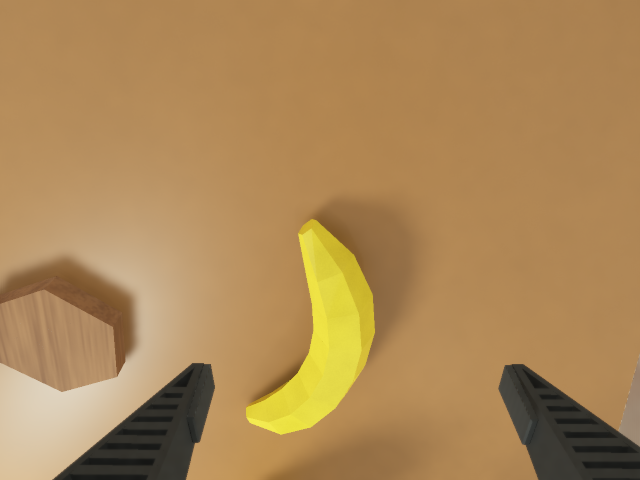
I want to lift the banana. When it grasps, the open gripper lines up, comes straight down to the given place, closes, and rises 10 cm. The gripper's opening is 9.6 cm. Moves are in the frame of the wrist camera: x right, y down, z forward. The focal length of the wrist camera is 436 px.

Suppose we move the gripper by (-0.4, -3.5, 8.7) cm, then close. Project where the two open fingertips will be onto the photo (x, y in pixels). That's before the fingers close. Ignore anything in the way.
(245, 258) and (425, 258)

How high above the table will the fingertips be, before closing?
1.3 cm

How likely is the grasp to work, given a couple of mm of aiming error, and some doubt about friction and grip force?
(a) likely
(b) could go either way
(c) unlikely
b

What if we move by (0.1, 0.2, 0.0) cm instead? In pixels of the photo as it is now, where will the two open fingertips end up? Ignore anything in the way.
(216, 380) and (503, 381)

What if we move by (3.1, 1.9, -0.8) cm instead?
(304, 442) and (610, 444)
